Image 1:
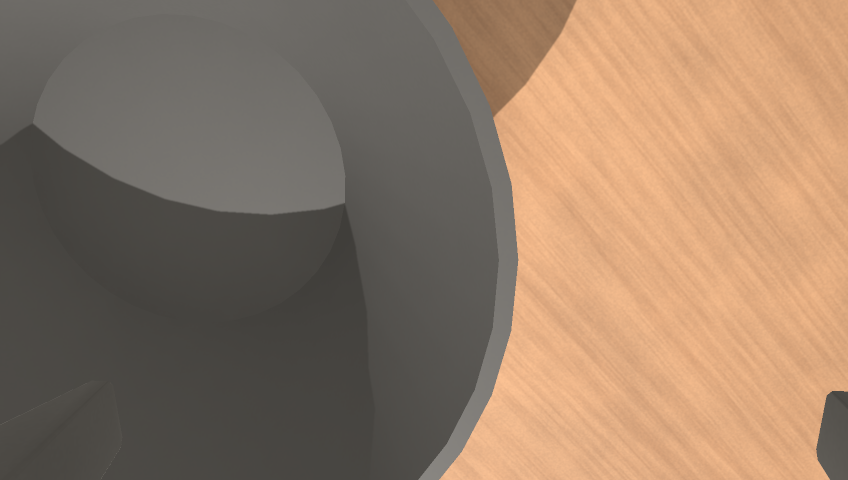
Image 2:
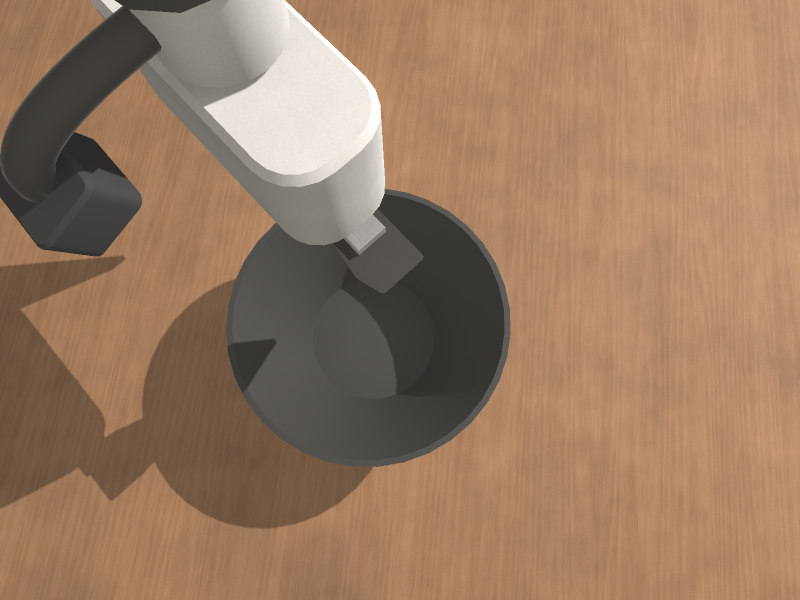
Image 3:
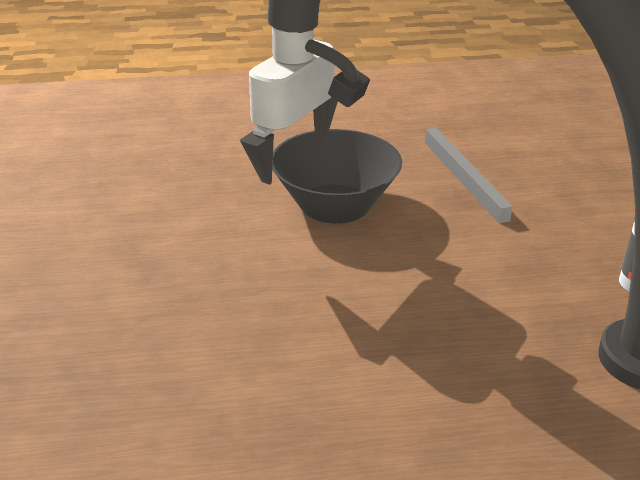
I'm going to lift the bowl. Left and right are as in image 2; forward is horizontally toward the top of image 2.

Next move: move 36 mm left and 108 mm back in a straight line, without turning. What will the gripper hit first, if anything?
Nothing
